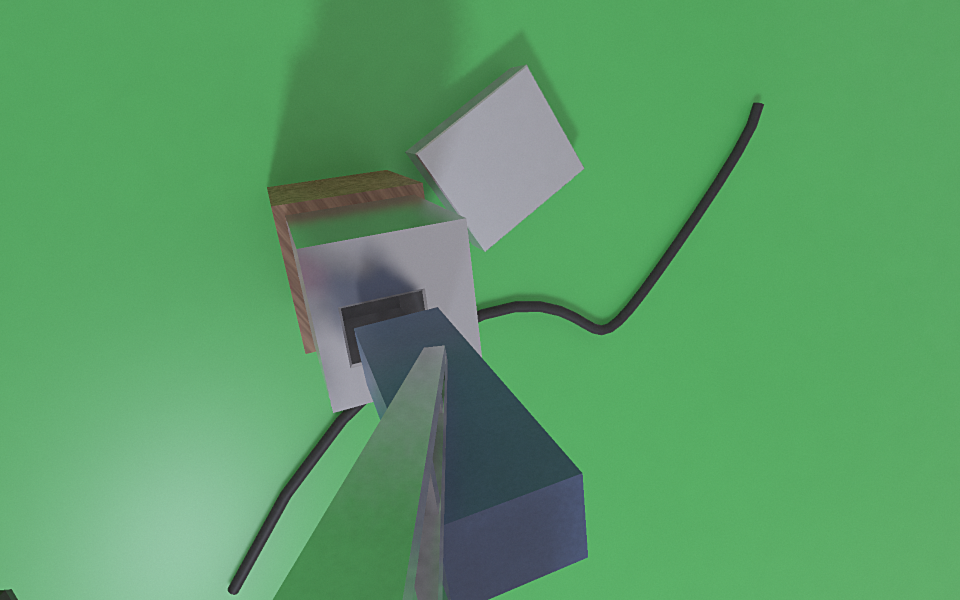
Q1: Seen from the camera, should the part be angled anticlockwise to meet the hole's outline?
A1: No

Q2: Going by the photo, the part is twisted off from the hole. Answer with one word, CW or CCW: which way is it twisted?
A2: CCW

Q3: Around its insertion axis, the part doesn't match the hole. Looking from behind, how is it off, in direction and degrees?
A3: Counter-clockwise by 2°

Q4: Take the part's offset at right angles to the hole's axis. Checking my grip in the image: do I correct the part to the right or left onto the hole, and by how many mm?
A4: Left, 1.7 mm

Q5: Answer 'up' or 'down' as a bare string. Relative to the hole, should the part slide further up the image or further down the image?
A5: up

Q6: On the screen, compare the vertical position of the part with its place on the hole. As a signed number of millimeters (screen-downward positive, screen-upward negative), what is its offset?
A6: +1.9 mm
